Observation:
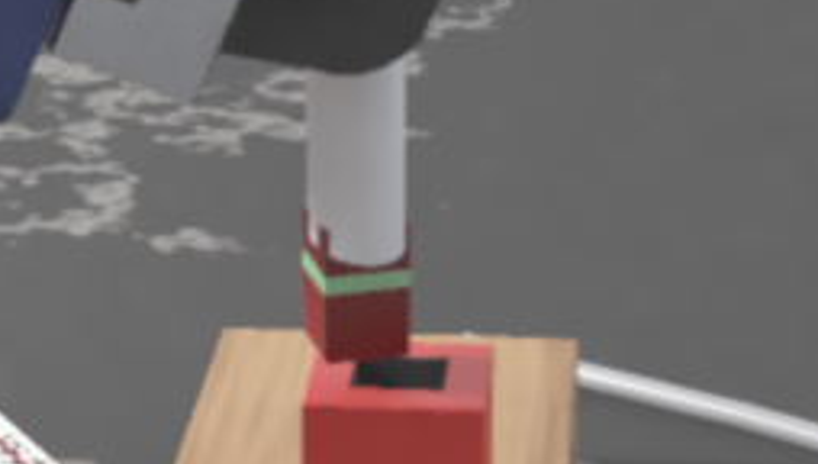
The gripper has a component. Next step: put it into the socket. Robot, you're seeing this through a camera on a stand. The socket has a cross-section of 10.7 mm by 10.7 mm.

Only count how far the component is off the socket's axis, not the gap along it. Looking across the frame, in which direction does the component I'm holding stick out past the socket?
To the left.

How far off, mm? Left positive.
5 mm

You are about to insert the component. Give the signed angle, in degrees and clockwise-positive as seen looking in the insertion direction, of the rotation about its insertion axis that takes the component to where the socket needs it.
+20°
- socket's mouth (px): (399, 372)
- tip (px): (356, 344)
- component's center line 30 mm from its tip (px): (354, 102)
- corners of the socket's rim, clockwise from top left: (358, 354), (447, 357), (442, 390), (349, 387)
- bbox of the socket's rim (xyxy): [349, 354, 447, 390]
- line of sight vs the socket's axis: 69°
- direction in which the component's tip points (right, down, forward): [0.02, 0.92, 0.39]
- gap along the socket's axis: 4 mm
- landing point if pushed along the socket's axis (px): (356, 372)
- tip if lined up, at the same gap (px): (399, 344)
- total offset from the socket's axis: 5 mm
